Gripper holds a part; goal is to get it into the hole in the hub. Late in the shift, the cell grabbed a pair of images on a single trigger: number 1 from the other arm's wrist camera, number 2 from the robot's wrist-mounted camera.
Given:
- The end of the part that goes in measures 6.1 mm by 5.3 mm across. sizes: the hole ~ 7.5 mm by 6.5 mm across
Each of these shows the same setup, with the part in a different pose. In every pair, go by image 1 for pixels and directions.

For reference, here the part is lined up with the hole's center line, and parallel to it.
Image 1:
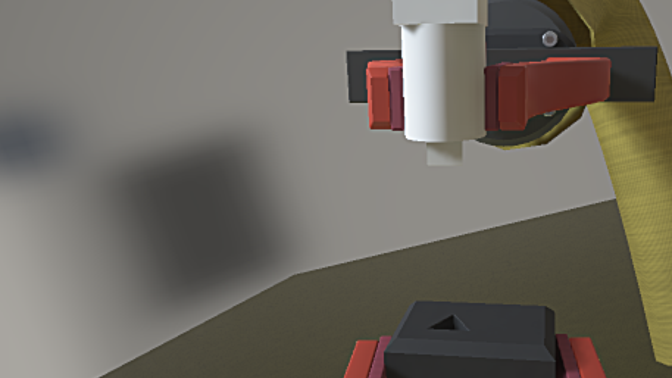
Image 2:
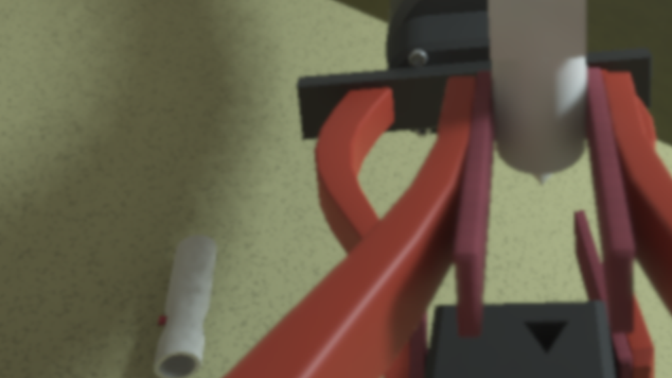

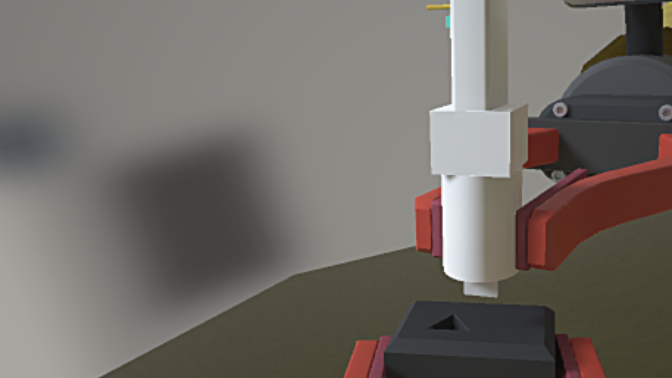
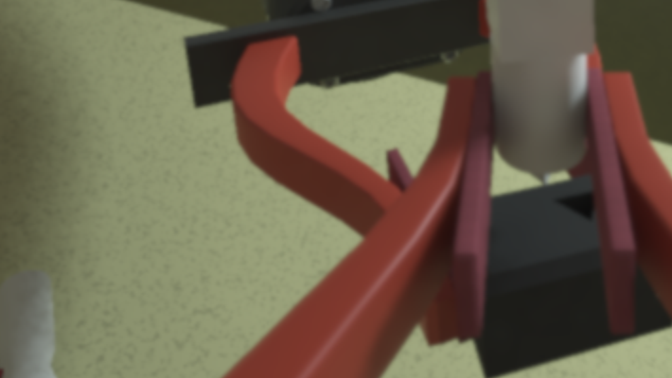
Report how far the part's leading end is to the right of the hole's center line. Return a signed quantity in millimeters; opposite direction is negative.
6.1
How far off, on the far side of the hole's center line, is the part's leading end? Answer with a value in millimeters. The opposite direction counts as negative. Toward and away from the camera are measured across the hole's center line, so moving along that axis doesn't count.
-1.3
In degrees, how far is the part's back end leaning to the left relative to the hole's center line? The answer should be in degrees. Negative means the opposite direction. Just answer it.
0.0
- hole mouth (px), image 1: (450, 324)

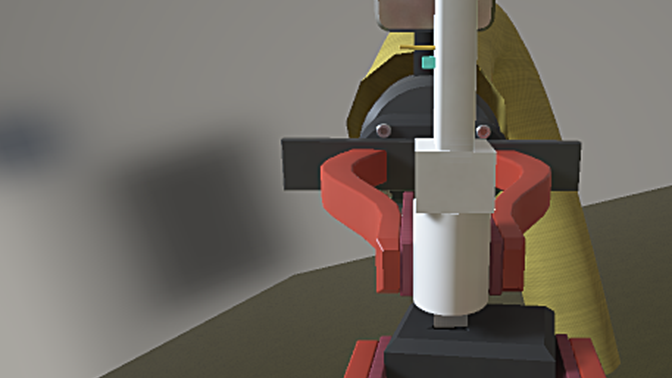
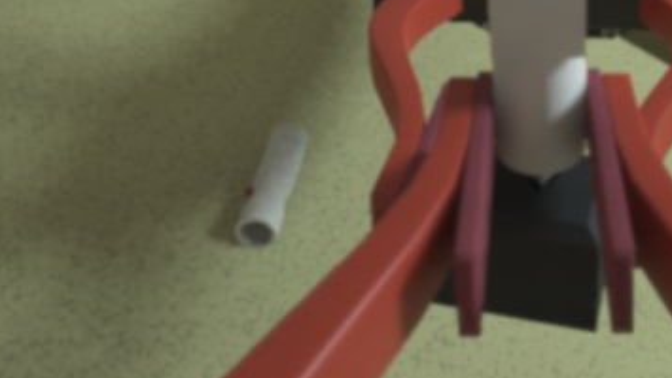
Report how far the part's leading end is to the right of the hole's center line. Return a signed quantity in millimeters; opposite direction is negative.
0.0
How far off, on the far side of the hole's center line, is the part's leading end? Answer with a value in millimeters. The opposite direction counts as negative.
0.0
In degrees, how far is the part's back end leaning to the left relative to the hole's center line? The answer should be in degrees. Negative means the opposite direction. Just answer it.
-2.0
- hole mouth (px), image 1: (450, 324)

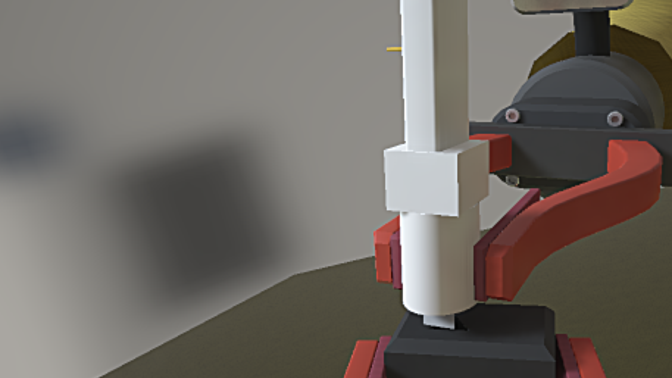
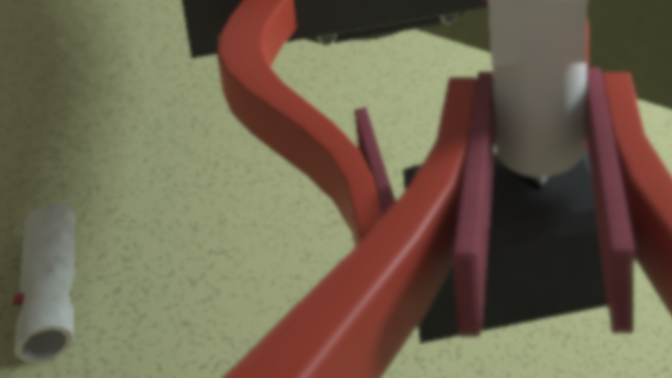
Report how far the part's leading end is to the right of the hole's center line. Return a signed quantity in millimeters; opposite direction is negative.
-1.4
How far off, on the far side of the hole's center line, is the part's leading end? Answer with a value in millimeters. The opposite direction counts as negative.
0.3
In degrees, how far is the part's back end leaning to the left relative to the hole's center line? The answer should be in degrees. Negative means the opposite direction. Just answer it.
-0.2
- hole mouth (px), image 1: (450, 324)

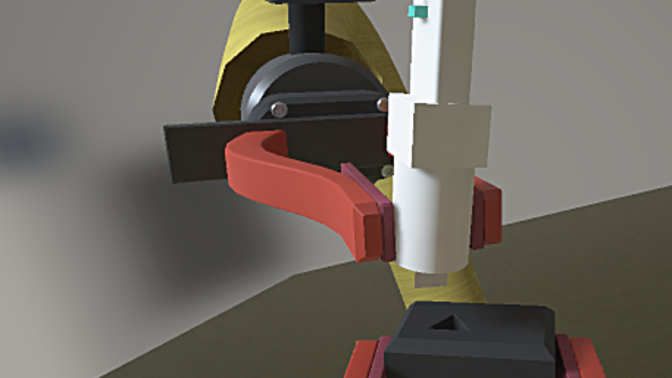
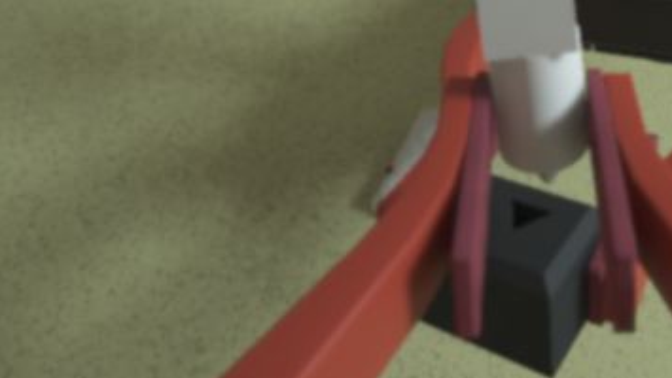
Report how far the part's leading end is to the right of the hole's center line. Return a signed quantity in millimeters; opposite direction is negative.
-3.9
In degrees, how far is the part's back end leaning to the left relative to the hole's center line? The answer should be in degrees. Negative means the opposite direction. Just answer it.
-4.7
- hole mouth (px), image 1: (450, 324)

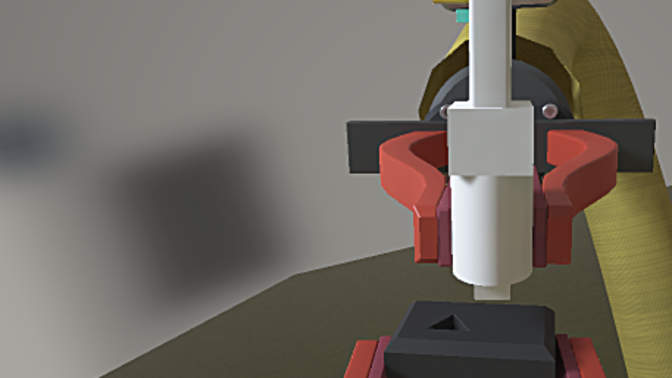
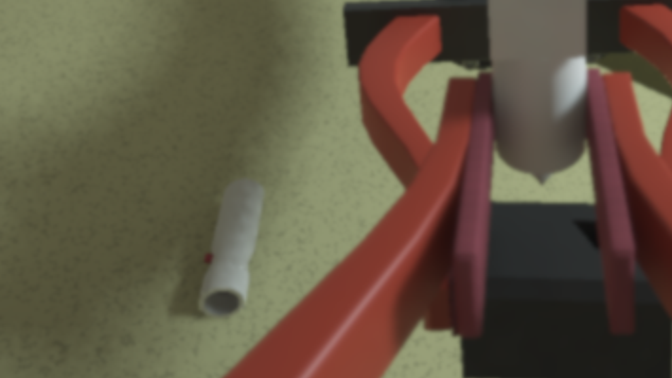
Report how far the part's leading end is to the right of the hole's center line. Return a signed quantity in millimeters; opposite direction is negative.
7.7
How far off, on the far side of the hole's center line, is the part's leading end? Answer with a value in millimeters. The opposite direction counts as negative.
-4.6
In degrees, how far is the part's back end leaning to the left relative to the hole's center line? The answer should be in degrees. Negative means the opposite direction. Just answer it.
0.1
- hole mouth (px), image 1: (450, 324)
